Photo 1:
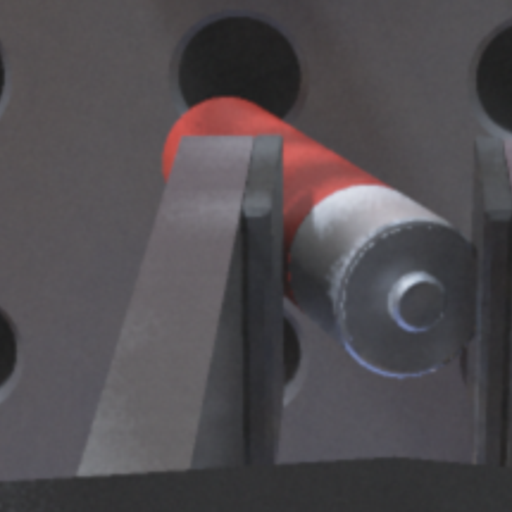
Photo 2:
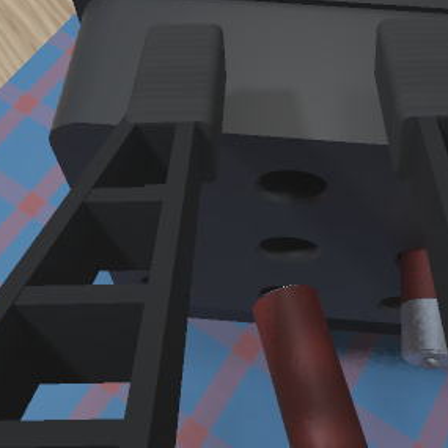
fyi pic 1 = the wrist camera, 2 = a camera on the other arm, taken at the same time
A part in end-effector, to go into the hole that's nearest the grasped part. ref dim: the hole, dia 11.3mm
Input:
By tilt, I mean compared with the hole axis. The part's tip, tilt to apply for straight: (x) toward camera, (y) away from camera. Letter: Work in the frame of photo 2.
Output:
x

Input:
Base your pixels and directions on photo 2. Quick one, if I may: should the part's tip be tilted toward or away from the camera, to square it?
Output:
Toward

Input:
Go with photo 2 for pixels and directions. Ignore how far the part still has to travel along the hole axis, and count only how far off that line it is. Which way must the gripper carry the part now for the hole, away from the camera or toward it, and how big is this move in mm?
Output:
Toward the camera, 2.3 mm.

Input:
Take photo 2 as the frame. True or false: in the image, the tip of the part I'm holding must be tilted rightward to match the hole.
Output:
True

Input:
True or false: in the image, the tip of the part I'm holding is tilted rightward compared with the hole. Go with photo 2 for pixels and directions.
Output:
False
